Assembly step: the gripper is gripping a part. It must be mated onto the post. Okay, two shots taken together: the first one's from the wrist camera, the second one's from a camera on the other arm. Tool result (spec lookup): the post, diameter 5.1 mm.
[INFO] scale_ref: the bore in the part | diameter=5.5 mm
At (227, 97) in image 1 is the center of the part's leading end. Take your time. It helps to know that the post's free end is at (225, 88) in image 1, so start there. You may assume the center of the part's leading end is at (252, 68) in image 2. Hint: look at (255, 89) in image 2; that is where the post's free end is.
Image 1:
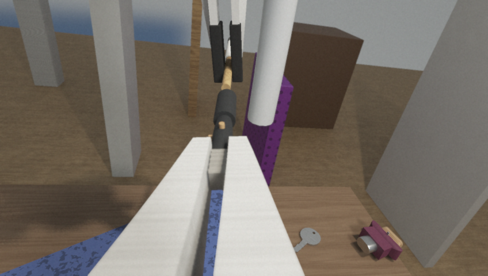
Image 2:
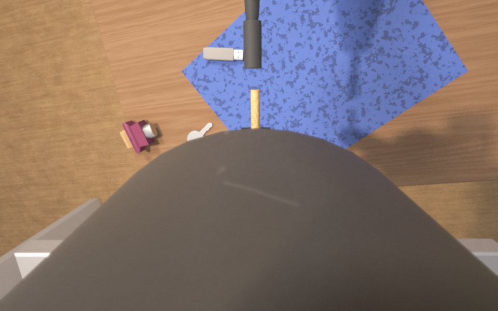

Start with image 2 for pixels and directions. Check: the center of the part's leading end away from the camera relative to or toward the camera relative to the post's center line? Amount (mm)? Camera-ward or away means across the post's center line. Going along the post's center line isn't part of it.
away, 0.1 mm
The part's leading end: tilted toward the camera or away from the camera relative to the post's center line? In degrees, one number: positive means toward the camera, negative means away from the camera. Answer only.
0
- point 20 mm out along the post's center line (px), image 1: (223, 104)
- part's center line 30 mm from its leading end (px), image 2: (252, 9)
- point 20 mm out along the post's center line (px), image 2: (254, 52)
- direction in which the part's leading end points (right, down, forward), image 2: [0.02, 0.97, 0.26]
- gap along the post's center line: 11.7 mm
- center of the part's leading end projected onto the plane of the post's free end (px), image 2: (253, 89)
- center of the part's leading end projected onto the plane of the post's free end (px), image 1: (228, 88)
